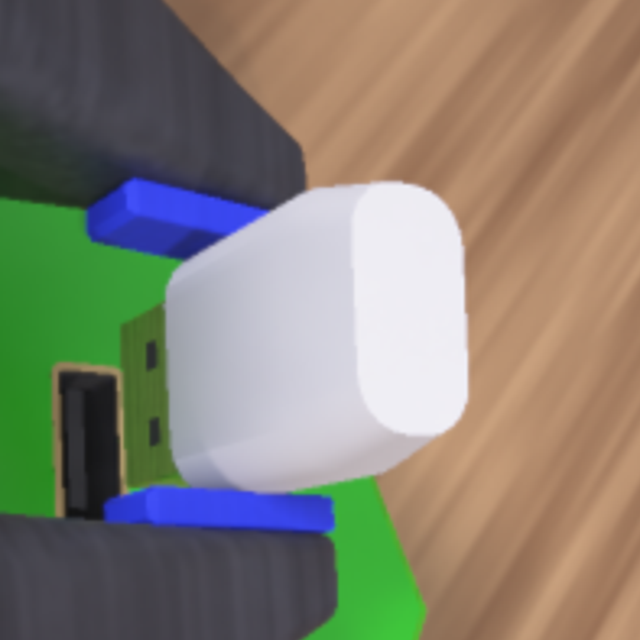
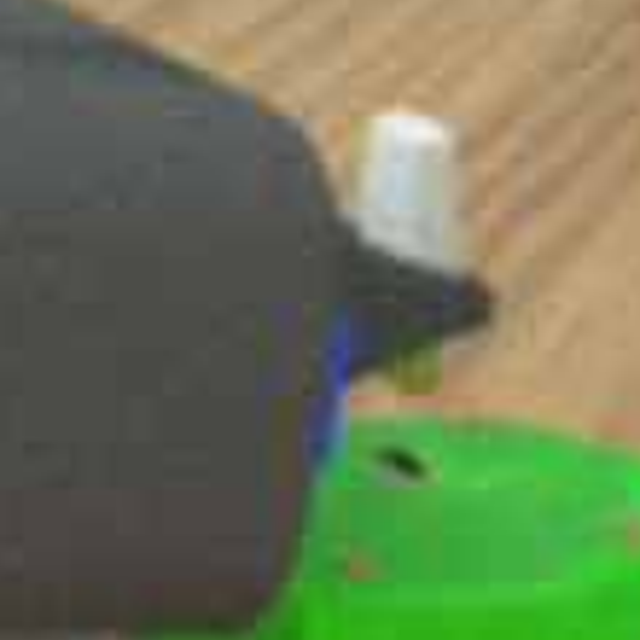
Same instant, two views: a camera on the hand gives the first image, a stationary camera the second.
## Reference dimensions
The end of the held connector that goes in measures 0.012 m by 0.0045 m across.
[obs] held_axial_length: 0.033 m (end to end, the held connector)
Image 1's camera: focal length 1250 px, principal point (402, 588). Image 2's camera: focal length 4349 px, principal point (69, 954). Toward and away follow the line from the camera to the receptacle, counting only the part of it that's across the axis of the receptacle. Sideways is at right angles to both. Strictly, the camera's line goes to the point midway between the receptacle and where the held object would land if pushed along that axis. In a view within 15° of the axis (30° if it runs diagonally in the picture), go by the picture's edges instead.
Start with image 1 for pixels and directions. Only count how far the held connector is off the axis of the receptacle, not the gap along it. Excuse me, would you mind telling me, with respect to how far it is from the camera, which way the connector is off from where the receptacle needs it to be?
Too far from the camera

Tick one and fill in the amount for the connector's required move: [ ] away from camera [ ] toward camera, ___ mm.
Toward camera, 1.3 mm

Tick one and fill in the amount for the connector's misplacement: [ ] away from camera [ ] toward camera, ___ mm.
Away from camera, 1.3 mm

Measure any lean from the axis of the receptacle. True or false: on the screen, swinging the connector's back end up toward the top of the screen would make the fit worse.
False

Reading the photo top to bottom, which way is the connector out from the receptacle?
Toward the top

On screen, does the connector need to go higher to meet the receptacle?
No

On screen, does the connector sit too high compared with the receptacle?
Yes
